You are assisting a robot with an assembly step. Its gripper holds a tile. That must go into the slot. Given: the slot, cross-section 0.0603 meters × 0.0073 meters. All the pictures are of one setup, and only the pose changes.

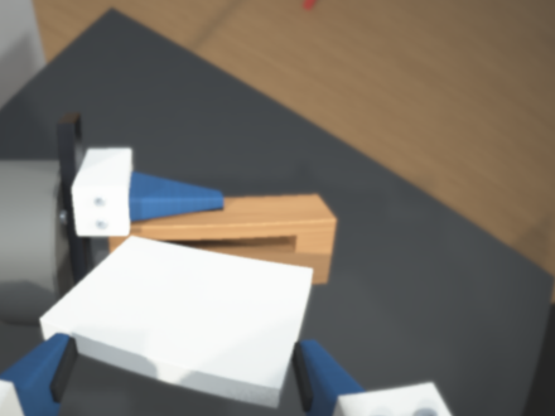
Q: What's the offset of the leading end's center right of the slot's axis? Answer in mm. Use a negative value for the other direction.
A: 0.6

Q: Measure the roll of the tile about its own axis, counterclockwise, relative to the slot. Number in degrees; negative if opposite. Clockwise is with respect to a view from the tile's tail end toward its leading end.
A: 0

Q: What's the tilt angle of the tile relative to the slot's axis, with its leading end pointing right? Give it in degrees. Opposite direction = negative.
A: 23

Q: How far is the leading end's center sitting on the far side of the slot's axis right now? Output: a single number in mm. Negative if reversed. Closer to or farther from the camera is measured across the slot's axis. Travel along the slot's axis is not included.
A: -2.9

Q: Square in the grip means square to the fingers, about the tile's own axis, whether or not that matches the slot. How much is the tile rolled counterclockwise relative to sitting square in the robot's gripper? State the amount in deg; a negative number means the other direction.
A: 0

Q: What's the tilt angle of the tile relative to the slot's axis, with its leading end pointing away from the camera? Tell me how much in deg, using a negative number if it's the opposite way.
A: 5

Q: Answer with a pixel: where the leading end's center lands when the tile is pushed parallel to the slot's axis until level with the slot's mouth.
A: (212, 240)

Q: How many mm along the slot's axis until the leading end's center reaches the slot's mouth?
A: 14.2 mm

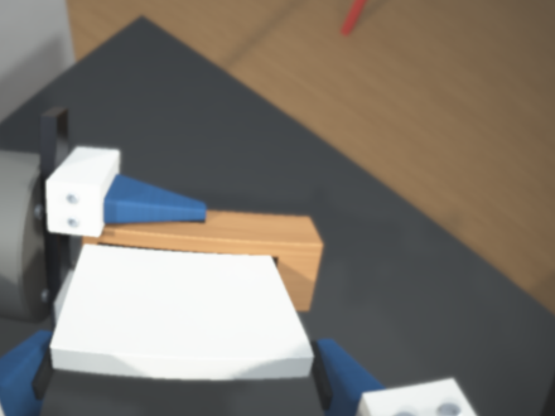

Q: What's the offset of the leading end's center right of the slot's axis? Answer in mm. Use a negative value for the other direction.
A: -2.9

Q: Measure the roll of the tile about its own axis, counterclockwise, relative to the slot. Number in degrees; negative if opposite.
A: -1

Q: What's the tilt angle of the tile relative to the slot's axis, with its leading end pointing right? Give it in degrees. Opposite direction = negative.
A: -5

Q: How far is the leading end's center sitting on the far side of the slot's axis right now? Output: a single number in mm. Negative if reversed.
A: -1.6

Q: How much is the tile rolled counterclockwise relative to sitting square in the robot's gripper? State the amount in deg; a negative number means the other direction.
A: -5

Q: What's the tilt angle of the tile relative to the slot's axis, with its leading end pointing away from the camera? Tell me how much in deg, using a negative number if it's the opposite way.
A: 1

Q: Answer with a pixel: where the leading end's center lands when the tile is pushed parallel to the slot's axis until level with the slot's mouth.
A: (178, 255)

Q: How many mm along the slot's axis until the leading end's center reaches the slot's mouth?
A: 3.8 mm

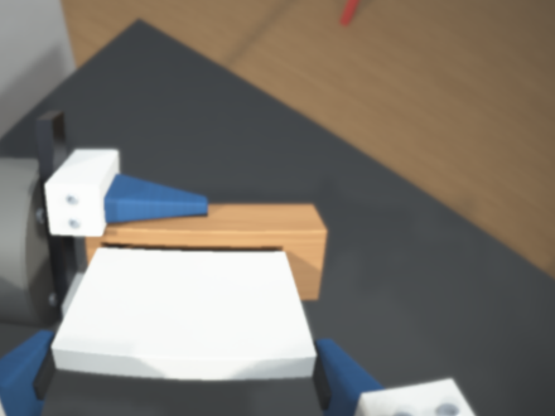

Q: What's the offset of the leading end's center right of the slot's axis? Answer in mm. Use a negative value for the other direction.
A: 0.0

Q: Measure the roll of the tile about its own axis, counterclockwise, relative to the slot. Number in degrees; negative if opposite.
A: 0

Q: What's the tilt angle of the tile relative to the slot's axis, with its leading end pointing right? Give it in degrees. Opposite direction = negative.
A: 0

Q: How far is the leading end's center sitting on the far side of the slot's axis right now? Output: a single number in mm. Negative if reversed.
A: 0.0

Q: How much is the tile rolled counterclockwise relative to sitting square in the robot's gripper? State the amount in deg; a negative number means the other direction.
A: 0

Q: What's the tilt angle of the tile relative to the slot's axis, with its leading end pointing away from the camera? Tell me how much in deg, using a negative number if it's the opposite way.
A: 0

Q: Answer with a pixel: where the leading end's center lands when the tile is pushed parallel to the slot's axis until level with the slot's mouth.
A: (191, 255)

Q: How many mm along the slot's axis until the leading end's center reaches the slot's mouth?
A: 3.9 mm

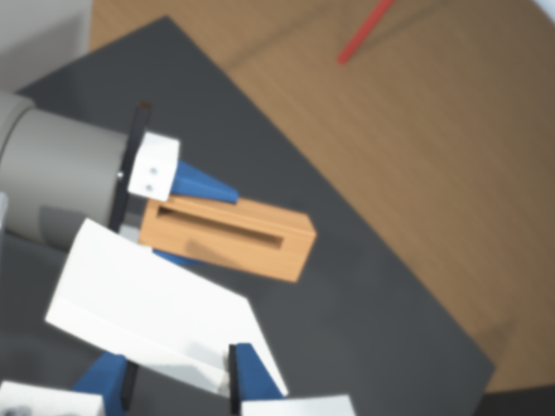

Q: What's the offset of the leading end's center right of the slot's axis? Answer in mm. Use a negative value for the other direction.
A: -20.6

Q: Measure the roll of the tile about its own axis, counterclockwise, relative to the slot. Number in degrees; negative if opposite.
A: -16

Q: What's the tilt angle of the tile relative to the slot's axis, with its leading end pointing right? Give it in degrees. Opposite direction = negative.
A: -7

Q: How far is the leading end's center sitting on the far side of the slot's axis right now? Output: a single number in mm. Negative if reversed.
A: -13.4

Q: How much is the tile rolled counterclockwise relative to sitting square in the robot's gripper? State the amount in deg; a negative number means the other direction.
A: -31

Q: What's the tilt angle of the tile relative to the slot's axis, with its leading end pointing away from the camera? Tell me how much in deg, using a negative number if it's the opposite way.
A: 5

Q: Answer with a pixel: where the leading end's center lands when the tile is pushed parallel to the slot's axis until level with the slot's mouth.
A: (176, 200)

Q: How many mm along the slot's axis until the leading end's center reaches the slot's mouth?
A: 60.6 mm

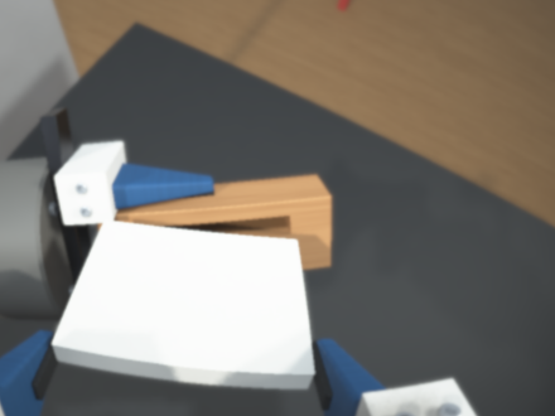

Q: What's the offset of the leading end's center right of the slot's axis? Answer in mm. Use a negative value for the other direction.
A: -0.6

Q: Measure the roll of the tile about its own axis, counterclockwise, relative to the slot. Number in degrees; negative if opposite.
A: -10

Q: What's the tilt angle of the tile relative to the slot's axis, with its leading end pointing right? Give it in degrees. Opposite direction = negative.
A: 3

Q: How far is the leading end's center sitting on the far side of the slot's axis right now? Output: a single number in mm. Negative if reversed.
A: -3.3

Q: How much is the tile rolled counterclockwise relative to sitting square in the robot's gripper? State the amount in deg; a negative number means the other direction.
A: -3

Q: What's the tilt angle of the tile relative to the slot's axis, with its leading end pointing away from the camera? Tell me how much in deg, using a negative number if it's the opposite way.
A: -12

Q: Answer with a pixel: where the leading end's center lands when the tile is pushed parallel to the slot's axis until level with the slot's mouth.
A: (200, 224)

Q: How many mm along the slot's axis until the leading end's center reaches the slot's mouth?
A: 11.5 mm

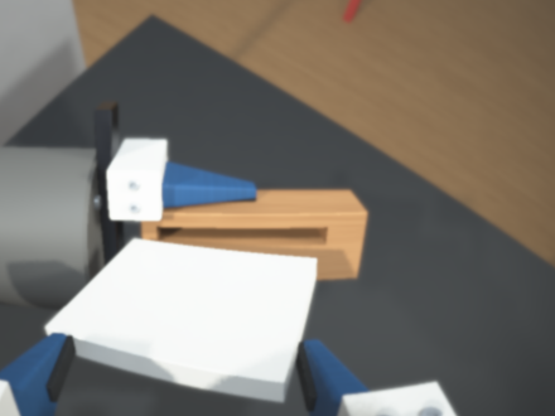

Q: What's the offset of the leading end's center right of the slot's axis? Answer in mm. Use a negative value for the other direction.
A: -8.1

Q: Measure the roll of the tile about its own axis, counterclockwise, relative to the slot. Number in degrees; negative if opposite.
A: 5

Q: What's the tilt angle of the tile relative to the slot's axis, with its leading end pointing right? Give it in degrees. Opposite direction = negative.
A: 19

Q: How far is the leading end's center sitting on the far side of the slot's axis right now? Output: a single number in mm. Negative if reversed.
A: -1.8

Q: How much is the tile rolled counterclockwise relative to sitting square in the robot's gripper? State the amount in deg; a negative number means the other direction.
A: 5

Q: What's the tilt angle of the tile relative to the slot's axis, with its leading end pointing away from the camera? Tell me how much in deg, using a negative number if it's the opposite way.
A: -1

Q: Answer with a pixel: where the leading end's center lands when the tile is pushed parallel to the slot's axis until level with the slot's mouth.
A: (219, 235)

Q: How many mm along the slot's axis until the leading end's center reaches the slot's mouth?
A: 16.5 mm

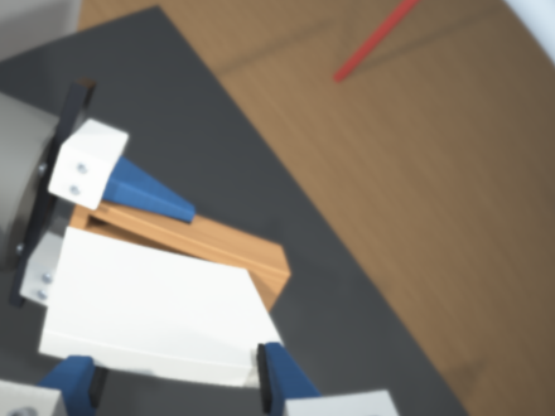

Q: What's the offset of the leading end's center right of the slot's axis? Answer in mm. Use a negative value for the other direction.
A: -2.6

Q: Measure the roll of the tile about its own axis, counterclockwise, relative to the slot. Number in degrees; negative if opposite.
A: 3

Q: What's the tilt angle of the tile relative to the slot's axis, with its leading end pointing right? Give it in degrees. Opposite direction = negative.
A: -10

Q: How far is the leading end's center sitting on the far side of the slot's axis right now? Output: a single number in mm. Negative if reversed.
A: -4.5

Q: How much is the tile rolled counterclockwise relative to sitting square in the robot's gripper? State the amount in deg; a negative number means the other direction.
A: -19

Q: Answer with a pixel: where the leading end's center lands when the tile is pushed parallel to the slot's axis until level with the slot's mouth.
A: (160, 241)

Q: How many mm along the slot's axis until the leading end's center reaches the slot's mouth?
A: 12.8 mm

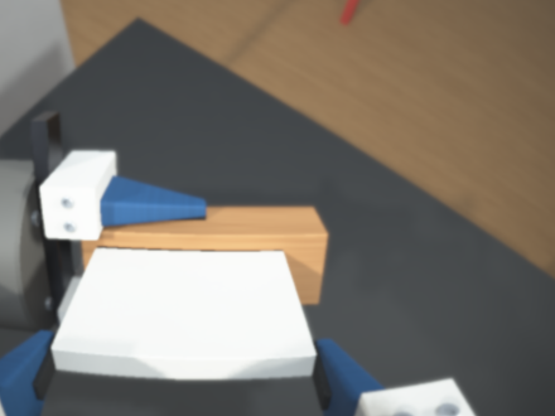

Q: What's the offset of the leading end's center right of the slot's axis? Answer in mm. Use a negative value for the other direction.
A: 0.0

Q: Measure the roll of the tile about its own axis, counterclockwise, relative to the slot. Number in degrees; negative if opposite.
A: 0

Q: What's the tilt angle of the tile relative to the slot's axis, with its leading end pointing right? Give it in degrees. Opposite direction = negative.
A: -1

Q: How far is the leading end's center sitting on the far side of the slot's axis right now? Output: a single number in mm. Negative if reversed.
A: 0.1

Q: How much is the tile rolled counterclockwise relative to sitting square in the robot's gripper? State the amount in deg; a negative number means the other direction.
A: 0

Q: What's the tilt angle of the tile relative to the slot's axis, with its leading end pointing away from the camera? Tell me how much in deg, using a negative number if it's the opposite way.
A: 0

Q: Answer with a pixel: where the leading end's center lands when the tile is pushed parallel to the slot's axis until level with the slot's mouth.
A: (189, 259)

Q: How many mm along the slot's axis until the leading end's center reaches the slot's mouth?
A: 0.7 mm
